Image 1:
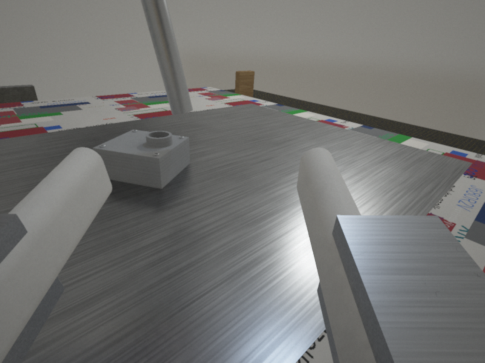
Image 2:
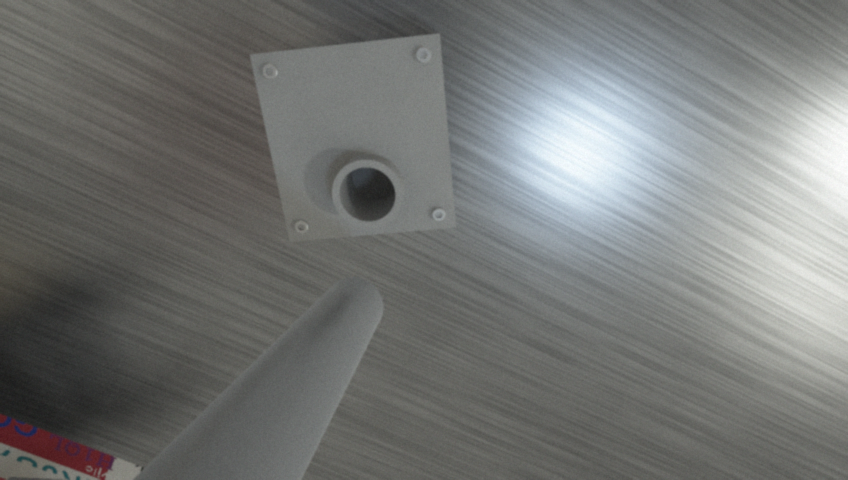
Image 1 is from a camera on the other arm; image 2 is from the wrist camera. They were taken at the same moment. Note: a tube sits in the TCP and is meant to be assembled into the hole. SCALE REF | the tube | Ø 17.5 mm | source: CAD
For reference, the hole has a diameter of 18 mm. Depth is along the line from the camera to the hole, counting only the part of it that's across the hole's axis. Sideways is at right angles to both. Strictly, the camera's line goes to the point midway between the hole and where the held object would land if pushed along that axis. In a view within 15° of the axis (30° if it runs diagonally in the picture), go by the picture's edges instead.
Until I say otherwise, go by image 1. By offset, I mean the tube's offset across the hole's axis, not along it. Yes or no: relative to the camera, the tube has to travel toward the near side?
No
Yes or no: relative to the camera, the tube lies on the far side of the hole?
No
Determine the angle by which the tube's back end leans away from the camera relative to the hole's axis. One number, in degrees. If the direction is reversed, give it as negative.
5
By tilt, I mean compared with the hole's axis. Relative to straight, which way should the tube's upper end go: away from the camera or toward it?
Its upper end should go toward the camera.
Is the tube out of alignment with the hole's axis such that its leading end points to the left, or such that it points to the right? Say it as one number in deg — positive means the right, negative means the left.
12
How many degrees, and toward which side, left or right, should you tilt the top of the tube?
12 degrees, right
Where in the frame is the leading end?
(182, 111)
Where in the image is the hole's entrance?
(158, 134)
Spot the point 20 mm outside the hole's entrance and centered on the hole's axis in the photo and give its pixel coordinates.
(156, 112)
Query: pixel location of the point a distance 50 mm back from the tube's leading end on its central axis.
(165, 45)
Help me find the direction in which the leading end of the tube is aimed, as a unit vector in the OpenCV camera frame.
[0.17, 0.89, 0.42]
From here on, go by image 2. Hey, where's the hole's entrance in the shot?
(367, 194)
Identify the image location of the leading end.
(353, 306)
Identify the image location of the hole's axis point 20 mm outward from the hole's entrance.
(358, 214)
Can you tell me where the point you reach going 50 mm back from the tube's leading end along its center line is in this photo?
(301, 378)
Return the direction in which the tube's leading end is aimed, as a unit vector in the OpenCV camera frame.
[0.07, -0.15, 0.99]
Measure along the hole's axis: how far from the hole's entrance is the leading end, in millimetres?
24.4 mm
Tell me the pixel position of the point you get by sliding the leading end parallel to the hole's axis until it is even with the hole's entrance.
(365, 271)
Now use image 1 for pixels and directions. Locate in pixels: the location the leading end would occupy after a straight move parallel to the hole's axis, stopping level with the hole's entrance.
(183, 139)
